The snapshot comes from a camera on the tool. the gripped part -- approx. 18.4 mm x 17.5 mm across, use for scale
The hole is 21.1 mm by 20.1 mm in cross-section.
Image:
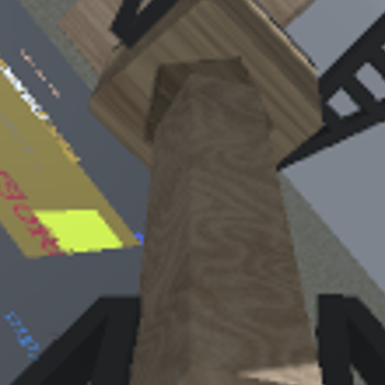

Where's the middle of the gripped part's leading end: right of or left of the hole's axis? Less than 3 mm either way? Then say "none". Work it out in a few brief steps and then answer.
Leading end at (214, 125), hole at (205, 114)
Gap along the axis ≈ 1.0 mm
Pushed straight in, it lands at (214, 123)
Its miss has a component of 10.0 px right
Scale that way ≈ 6.12 px/mm
Offset = 10.0 / 6.12 = 1.6 mm
So: none

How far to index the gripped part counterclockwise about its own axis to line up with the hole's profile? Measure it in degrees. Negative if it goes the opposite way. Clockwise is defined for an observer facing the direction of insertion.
20

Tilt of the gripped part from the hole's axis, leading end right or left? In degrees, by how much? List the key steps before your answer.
Leading end at (214, 125)
50 mm back along its center line: (222, 260)
If it were straight, that would be at (193, 282)
The difference has a component of 26.0 px right
At about 8.42 px/mm, that's 26.0 / 8.42 = 3.1 mm
Its rear end leans asin(3.1 / 50) = 4° that way, so its leading end points left
So: 4 degrees left

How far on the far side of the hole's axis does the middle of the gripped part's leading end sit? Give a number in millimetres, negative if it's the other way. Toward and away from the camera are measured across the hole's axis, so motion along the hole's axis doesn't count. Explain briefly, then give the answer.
Leading end at (214, 125), hole at (205, 114)
Gap along the axis ≈ 1.0 mm
Pushed straight in, it lands at (214, 123)
Its miss has a component of 6.9 px away from the camera
Scale that way ≈ 5.67 px/mm
Offset = 6.9 / 5.67 = 1.2 mm
So: 1.2

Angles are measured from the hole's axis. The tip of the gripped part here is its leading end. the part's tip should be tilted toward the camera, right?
yes

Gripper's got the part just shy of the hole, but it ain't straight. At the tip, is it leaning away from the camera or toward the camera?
Away

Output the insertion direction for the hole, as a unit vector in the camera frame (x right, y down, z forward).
[0.01, -0.38, 0.92]

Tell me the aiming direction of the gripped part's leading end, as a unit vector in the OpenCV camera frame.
[-0.06, -0.33, 0.94]

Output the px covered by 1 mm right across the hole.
6.1

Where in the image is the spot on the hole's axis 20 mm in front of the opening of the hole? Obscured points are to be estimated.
(197, 164)
